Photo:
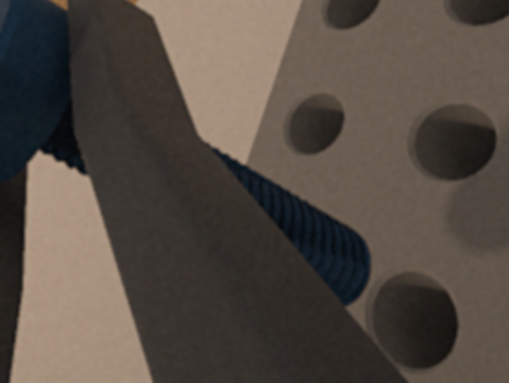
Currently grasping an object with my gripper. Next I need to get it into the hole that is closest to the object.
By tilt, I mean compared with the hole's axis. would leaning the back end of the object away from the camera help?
no
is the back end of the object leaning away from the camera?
yes
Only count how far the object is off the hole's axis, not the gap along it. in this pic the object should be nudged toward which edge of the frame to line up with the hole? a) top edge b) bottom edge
b
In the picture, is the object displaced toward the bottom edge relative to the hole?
No
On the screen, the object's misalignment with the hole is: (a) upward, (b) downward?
(a) upward
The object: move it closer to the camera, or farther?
Closer
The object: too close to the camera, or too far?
Too far
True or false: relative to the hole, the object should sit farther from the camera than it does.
False
